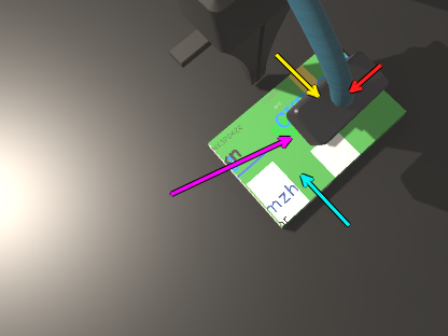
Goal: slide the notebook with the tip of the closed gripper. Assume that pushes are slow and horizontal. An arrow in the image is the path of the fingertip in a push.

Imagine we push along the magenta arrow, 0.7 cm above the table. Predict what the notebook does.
It slides along with almost no turn.
